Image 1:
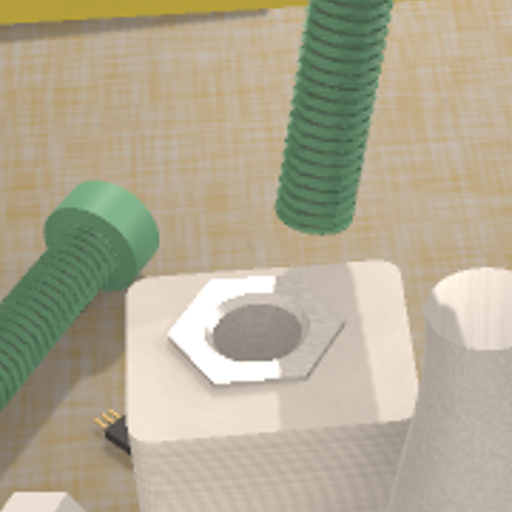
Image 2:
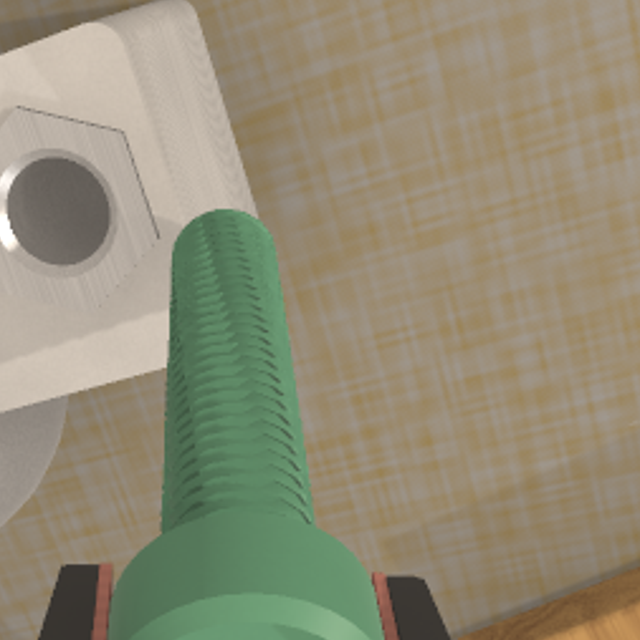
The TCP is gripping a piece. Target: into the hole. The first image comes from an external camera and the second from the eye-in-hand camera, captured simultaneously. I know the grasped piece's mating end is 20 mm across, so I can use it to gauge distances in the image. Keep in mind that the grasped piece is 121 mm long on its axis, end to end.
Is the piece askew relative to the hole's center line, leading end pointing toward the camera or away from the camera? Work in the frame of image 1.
Toward

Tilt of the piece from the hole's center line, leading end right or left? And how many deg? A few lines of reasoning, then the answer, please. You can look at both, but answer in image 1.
Leading end at (313,215)
50 mm back along its center line: (344,34)
If it were straight, that would be at (303,45)
The difference has a component of 43.1 px right
At about 4.36 px/mm, that's 43.1 / 4.36 = 9.9 mm
Its back end leans asin(9.9 / 50) = 11° that way, so its leading end points left
Answer: 11° left

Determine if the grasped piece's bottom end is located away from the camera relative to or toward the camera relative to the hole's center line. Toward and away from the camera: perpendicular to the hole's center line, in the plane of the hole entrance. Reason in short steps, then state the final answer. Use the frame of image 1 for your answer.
Image 1: leading end at (313,215), hole at (256,327)
Image 2: leading end at (223,257), hole at (55,214)
Let g be the gap along the axis, d the offset away from image 1's camera, and s the offset to the right in image 1
s ≈ 15.5 mm
In image 1 it looks 26.2 mm out along the axis: 0.74 g + 0.67 d - 0.01 s = 26.2
In image 2 it looks -20.0 mm out along the axis: 0.35 g - 0.88 d + 0.31 s = -20.0
Solving: g = 7.4 mm, d = 31.1 mm
Answer: Away
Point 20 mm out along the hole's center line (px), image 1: (250,262)
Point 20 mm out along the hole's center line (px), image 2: (25,238)
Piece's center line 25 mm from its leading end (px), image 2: (226,316)
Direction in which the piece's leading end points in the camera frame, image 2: [0.02, -0.59, 0.80]
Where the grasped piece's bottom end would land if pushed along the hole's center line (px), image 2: (229,247)
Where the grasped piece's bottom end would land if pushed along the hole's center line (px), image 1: (314,239)
